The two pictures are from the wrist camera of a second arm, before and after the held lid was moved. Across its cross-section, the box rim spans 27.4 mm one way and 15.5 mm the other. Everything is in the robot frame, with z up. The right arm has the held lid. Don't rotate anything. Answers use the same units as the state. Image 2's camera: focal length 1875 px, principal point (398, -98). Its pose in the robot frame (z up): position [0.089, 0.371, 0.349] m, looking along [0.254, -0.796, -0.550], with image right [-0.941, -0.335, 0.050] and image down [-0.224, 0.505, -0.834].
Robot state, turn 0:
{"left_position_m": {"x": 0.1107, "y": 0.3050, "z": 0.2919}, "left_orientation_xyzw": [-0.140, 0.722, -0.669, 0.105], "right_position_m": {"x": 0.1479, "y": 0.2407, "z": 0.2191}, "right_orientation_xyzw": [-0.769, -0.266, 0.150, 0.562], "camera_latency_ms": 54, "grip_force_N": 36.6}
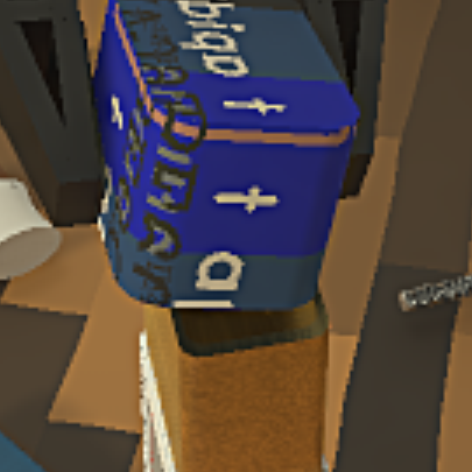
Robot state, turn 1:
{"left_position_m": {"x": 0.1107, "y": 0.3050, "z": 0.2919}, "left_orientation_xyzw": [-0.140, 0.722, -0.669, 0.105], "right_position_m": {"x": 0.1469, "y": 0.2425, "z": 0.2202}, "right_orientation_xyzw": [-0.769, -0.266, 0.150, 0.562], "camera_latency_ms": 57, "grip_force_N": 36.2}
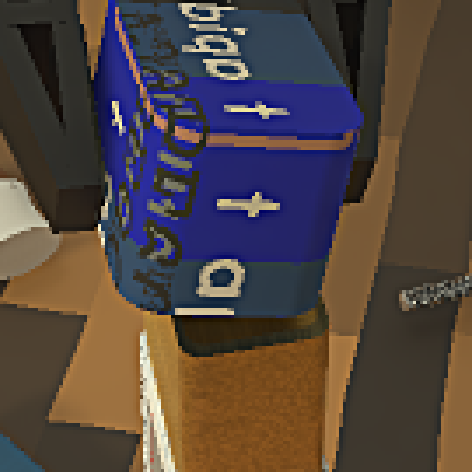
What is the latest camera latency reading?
57 ms
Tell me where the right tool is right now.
{"x": 0.1469, "y": 0.2425, "z": 0.2202}
